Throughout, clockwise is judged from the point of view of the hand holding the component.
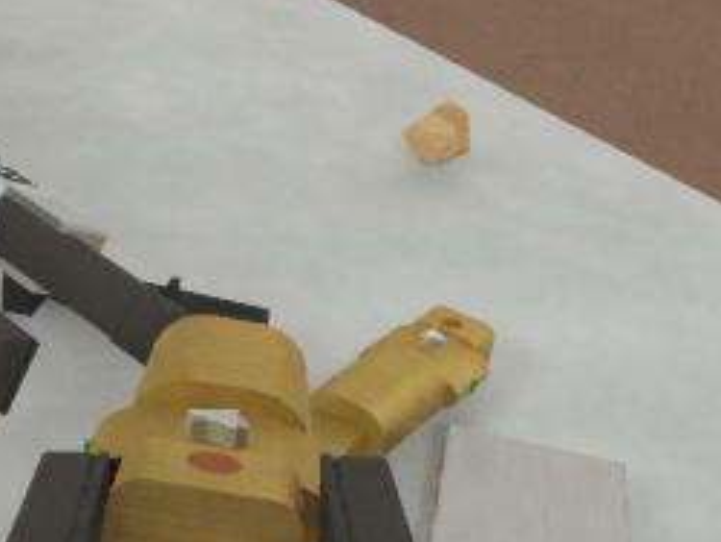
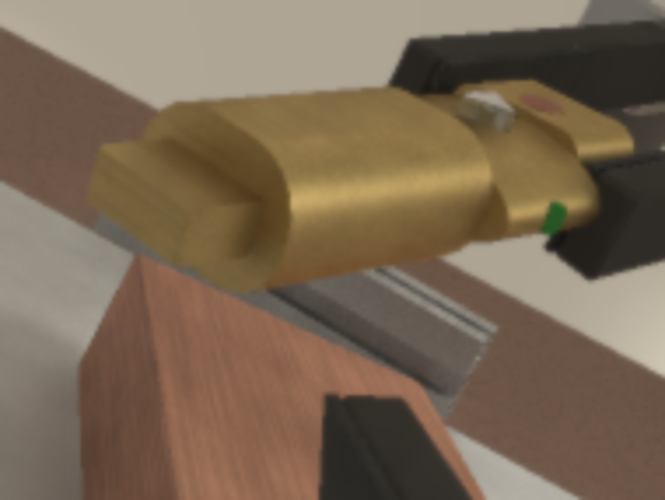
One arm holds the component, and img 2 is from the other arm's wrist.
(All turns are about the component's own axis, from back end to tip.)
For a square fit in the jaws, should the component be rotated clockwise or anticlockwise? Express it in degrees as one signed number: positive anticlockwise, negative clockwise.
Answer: +8

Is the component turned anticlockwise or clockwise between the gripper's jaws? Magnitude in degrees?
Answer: clockwise, 8°
